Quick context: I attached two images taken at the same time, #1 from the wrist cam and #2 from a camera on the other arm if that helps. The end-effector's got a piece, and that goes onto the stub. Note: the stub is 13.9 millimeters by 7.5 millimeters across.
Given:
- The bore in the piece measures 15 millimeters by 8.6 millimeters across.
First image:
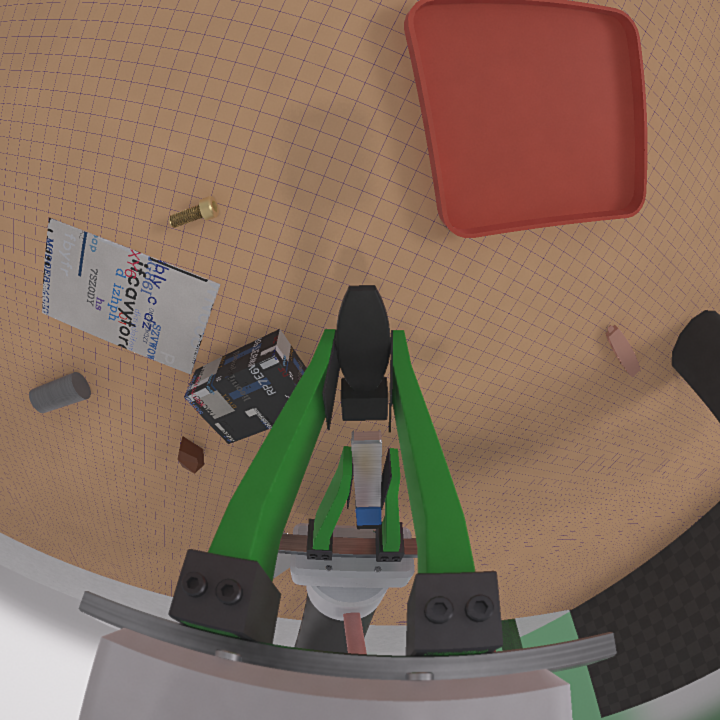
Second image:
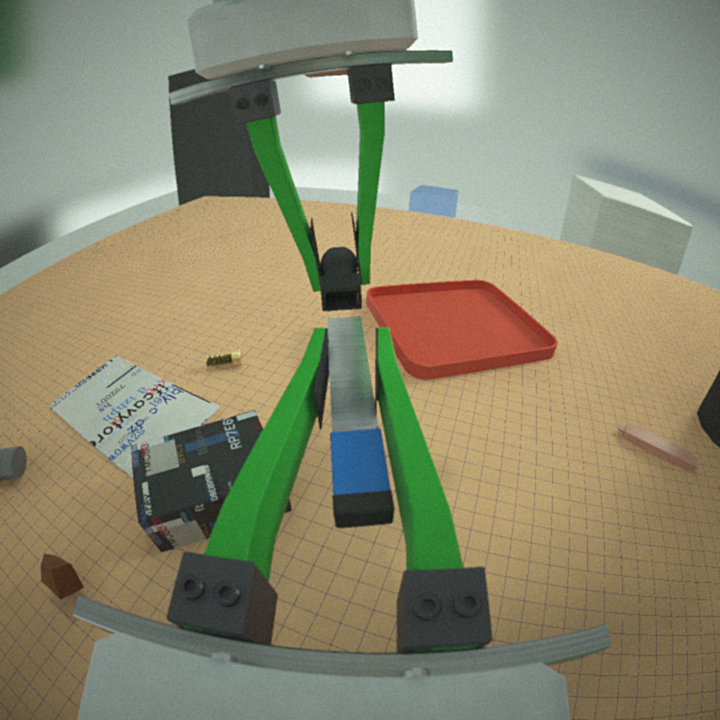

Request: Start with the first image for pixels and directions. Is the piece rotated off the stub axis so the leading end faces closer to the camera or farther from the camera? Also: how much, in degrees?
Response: 0°
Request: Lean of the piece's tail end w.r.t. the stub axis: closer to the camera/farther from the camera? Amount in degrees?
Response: 0°
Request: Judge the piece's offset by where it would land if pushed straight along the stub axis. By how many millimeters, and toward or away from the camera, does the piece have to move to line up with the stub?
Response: 0.9 mm away from the camera.
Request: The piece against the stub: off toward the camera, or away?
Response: toward the camera
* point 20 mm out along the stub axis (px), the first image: (365, 405)
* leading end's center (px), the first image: (364, 410)
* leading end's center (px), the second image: (341, 299)
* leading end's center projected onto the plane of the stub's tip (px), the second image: (343, 321)
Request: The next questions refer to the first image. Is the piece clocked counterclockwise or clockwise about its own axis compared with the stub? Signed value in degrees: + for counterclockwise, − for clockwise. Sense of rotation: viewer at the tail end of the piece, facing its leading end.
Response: 0
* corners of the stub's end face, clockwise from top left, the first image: (351, 430), (380, 429), (381, 441), (351, 442)
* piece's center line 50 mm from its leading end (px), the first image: (362, 307)
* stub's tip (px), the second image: (344, 323)
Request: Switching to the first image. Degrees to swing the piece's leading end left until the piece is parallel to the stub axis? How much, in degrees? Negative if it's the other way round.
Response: -1
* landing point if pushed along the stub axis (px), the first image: (365, 437)
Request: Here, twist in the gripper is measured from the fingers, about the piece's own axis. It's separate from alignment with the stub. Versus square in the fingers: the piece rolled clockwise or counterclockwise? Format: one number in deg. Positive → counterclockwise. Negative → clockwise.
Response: 5
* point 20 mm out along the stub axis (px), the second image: (342, 299)
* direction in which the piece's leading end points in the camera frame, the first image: [0.02, 0.77, 0.63]
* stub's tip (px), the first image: (366, 435)
